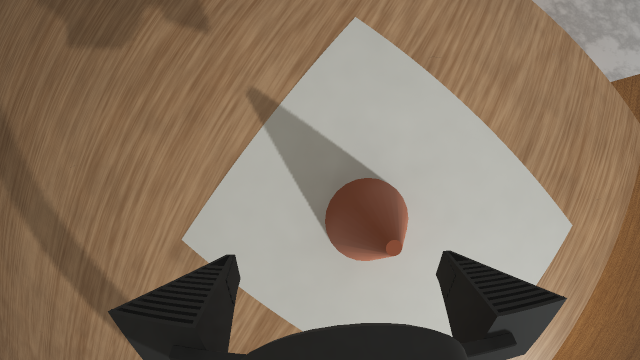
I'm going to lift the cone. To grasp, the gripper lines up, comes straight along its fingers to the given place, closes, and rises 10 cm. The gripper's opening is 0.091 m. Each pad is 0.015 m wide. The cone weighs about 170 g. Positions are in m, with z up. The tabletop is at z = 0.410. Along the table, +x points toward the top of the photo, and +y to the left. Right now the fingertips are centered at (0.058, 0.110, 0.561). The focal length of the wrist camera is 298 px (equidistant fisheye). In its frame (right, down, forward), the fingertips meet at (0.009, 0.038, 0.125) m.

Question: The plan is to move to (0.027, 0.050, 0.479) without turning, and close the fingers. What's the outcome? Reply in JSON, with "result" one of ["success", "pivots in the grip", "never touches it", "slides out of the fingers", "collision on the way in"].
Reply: {"result": "never touches it"}

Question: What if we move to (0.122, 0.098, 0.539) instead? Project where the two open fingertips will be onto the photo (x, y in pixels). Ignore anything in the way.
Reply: (270, 127) and (445, 129)

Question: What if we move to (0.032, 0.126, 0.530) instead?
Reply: (228, 289) and (387, 290)
